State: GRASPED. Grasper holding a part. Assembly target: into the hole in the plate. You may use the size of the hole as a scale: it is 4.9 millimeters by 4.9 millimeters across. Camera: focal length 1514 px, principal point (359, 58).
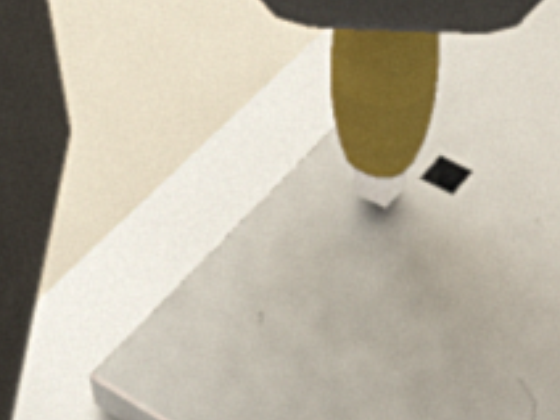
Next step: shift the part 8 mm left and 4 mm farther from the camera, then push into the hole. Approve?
No. That move goes the wrong way. Shift the part 8 mm right and 4 mm farther from the camera. Then guide it straight in.

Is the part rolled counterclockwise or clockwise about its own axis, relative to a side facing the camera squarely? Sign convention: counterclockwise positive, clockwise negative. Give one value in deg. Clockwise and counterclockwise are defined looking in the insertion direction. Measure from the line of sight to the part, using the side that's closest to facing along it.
-31

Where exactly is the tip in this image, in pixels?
(379, 189)

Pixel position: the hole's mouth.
(446, 174)

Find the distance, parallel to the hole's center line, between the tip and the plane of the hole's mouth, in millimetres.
1 mm

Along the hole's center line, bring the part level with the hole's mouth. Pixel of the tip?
(379, 195)

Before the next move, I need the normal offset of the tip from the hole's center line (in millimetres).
9
